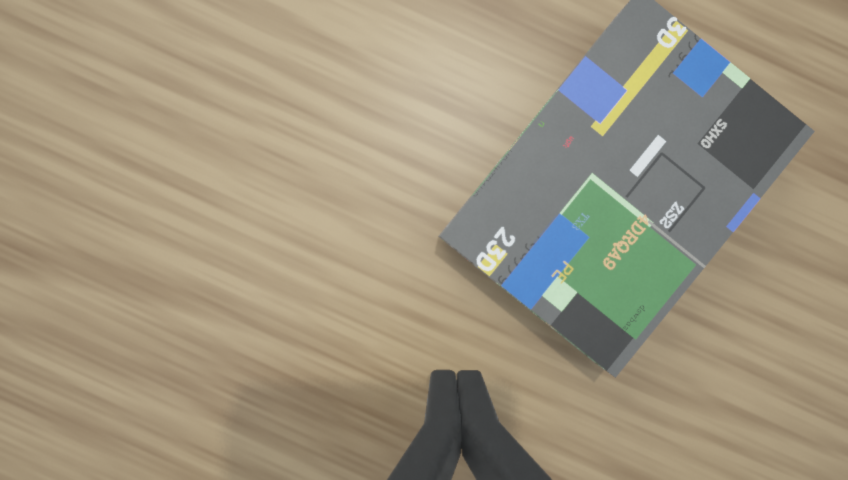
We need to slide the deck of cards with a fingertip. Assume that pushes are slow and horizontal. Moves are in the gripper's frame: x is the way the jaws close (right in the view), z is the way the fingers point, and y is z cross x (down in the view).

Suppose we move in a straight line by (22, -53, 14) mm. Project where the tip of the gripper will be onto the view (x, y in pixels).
(535, 193)

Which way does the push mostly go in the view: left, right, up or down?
up

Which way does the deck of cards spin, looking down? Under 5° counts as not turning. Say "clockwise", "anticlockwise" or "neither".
clockwise

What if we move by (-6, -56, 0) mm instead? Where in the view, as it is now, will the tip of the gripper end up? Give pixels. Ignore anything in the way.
(435, 193)

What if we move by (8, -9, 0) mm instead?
(486, 359)

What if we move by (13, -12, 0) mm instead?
(504, 350)
